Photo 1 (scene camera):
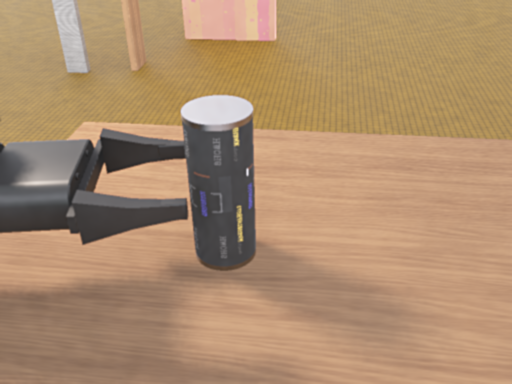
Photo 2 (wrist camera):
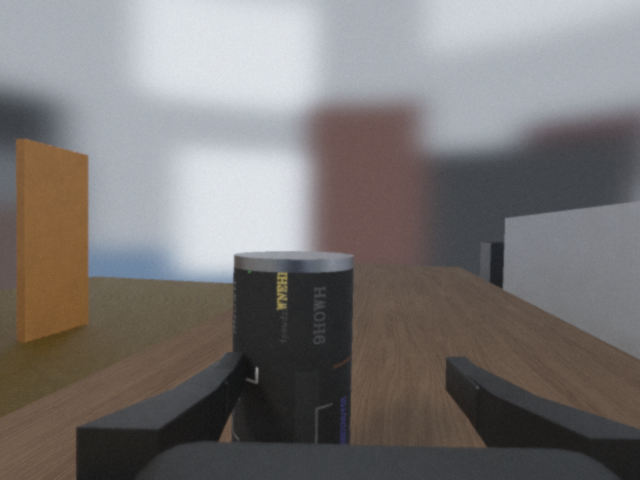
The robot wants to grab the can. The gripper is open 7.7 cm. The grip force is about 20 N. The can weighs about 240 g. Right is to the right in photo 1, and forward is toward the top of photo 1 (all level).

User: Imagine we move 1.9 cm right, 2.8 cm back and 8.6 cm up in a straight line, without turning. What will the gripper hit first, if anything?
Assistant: The can
